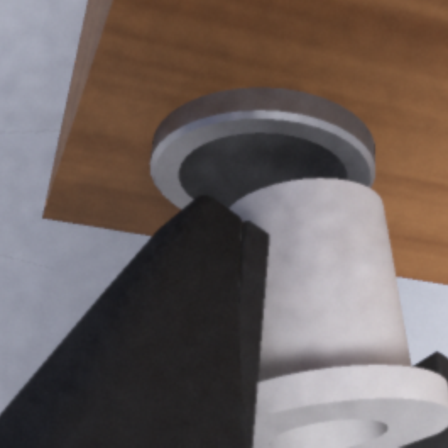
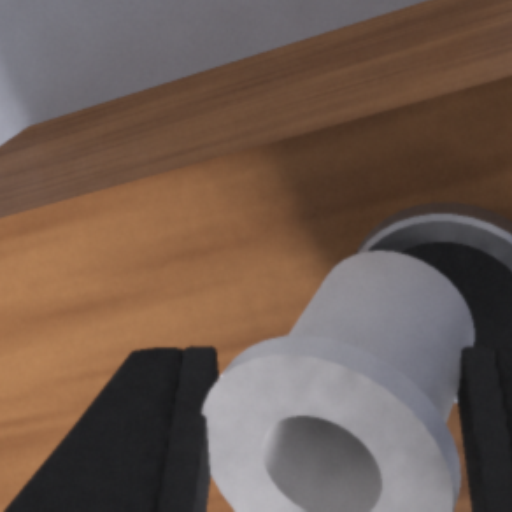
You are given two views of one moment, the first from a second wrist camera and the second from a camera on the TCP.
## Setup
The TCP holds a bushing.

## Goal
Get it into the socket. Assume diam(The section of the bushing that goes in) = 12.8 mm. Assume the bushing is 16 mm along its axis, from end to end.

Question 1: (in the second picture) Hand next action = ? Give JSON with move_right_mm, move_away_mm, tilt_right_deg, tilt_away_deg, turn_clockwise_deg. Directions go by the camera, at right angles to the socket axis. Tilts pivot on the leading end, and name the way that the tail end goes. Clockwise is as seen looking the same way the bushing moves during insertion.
{"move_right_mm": 4.0, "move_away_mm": -0.8, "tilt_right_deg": 6, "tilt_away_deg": -4, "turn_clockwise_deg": 0}
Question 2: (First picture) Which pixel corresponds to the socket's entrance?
(263, 179)
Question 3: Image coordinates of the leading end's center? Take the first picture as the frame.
(303, 217)
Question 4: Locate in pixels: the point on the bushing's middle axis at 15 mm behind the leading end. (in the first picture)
(326, 417)
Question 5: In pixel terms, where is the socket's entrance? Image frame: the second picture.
(449, 314)
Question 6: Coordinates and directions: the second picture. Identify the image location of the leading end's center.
(394, 321)
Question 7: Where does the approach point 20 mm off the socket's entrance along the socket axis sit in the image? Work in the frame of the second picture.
(409, 498)
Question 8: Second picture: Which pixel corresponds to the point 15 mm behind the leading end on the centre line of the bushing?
(327, 454)
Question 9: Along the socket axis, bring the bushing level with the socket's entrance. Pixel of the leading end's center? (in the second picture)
(398, 308)
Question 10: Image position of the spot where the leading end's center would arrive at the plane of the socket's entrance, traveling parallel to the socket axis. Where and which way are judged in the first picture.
(303, 196)
